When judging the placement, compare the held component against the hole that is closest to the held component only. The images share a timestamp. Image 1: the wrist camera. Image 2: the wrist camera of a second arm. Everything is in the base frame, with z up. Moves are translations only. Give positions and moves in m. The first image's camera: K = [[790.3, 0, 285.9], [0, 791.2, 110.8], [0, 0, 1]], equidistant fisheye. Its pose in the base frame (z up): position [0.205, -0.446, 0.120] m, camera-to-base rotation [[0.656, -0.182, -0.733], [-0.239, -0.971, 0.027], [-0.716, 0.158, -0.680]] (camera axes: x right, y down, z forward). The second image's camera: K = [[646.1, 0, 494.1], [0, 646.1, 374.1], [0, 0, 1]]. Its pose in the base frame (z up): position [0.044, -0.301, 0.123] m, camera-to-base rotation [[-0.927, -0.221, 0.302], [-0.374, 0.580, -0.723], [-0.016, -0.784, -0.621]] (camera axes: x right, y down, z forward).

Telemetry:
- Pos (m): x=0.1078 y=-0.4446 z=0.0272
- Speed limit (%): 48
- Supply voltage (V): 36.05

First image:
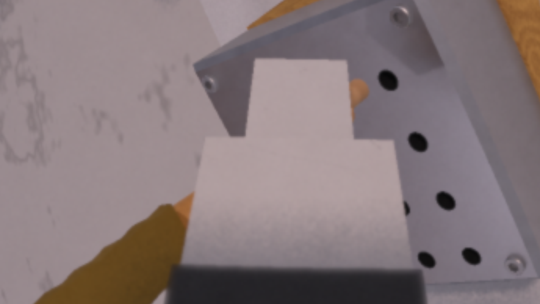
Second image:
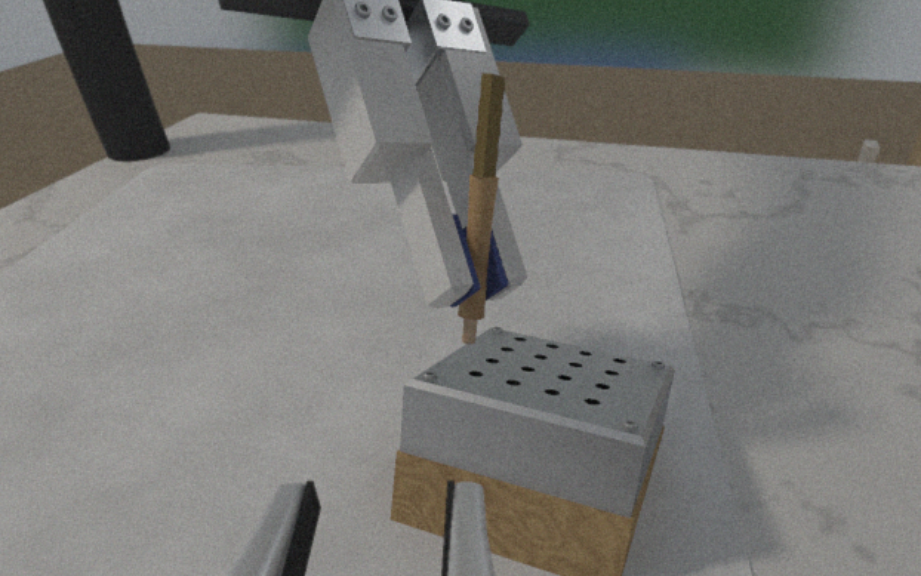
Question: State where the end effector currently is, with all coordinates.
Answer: x=0.1078 y=-0.4446 z=0.0272
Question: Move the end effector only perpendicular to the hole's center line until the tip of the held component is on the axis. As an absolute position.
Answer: x=0.1056 y=-0.4474 z=0.0262
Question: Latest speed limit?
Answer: 48%
